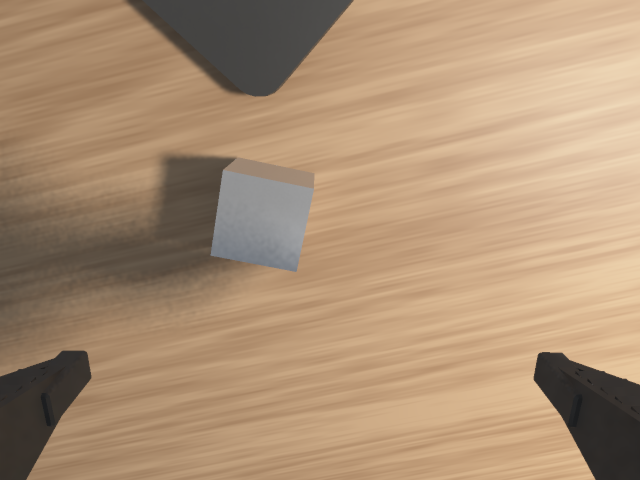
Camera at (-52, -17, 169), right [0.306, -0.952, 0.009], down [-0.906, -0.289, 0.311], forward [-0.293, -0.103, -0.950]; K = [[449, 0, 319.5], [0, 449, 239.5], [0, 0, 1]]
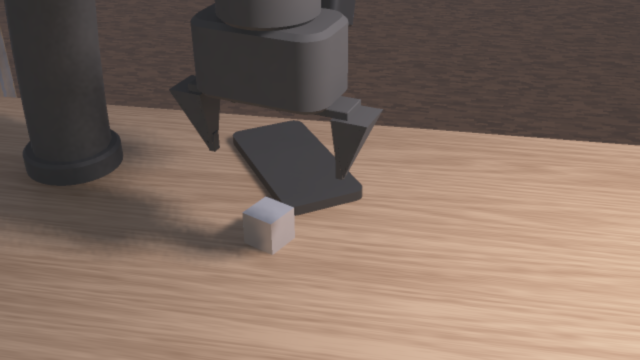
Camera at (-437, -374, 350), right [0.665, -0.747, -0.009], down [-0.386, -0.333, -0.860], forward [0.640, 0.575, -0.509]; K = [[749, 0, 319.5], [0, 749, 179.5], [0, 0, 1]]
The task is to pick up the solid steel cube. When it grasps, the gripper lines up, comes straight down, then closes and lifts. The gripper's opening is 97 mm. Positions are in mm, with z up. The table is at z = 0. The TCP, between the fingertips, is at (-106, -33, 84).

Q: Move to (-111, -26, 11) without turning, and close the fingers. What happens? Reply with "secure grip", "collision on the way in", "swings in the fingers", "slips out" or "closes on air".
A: slips out

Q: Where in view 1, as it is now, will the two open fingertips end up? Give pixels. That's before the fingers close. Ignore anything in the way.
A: (161, 258) and (420, 259)

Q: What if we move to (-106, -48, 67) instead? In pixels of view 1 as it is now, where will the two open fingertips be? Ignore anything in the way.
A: (177, 340) and (552, 341)

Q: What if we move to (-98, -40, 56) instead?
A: (167, 284) and (521, 286)

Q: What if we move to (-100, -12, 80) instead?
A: (4, 305) and (449, 307)

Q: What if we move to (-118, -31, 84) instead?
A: (71, 405) and (501, 406)

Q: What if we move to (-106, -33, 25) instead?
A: (172, 265) and (455, 267)
